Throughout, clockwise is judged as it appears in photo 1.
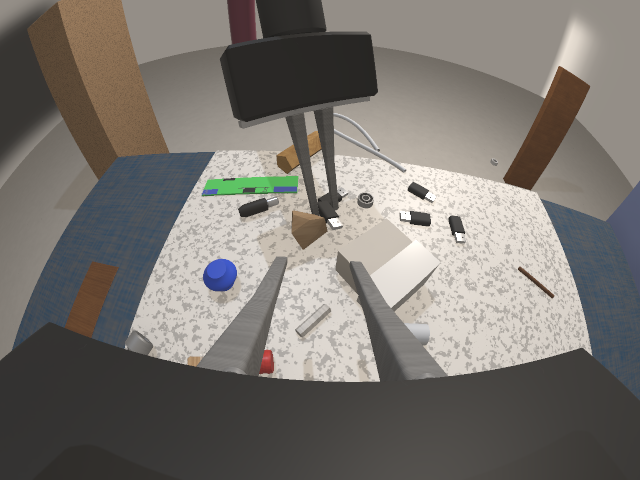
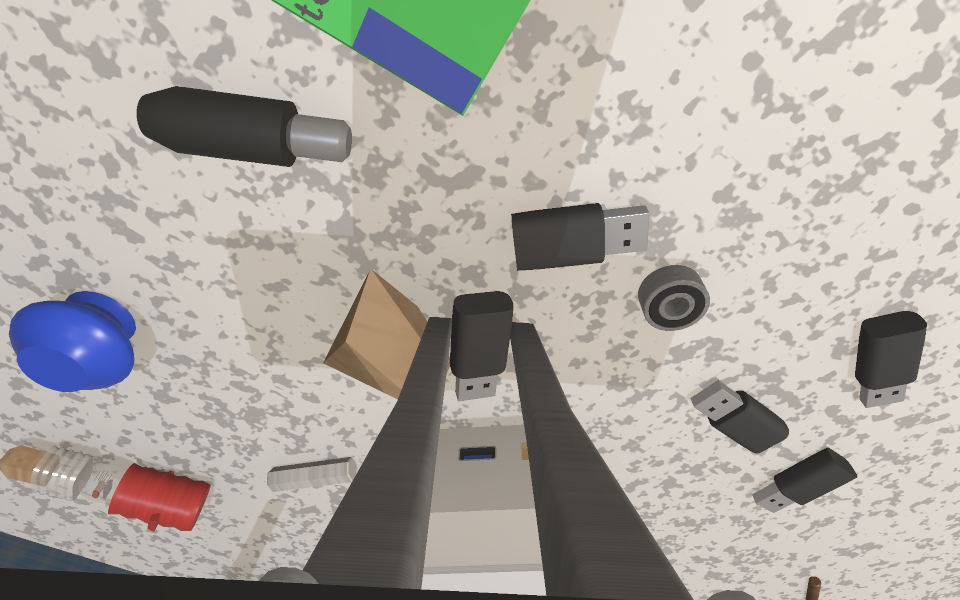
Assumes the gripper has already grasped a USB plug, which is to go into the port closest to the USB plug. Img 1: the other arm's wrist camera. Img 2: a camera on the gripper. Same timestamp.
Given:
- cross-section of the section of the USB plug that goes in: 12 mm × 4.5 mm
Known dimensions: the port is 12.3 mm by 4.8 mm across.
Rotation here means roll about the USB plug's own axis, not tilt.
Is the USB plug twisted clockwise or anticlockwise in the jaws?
Clockwise
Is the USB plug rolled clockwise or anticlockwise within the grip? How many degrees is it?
15.5° clockwise
